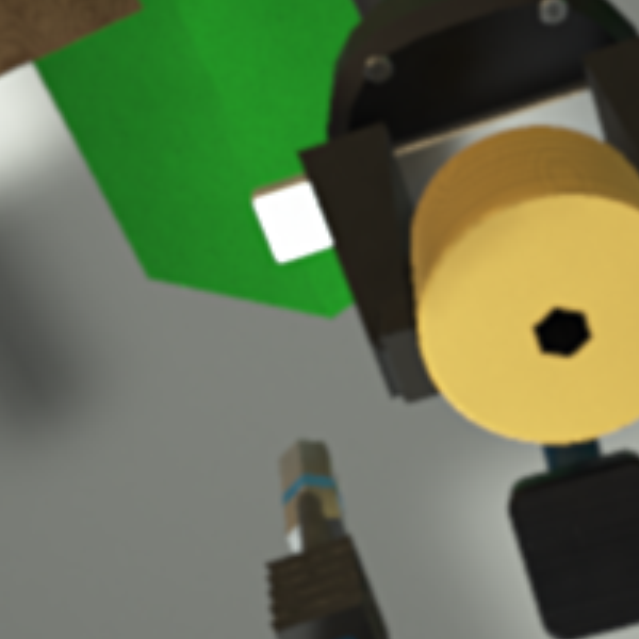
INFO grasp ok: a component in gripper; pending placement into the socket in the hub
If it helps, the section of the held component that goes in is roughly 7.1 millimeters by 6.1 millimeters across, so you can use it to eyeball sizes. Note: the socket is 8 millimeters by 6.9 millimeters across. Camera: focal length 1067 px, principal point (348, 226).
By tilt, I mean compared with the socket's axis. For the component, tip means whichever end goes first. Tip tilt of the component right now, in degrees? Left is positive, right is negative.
+8°
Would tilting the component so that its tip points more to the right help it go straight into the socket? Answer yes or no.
yes
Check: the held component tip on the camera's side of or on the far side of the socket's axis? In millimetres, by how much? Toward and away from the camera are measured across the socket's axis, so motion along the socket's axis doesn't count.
Far side, 8.3 mm
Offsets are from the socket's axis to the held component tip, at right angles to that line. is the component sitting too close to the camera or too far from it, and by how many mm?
too far from the camera, 8.3 mm
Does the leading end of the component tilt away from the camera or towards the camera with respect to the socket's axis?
Away
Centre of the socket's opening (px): (562, 332)
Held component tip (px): (305, 456)
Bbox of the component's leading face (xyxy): [285, 438, 326, 473]
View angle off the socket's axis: 30 degrees
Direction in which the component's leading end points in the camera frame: [-0.12, -0.33, 0.94]
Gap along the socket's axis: 9.5 mm
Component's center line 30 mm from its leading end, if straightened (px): (289, 634)
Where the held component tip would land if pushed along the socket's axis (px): (309, 414)
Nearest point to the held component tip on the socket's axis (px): (575, 370)
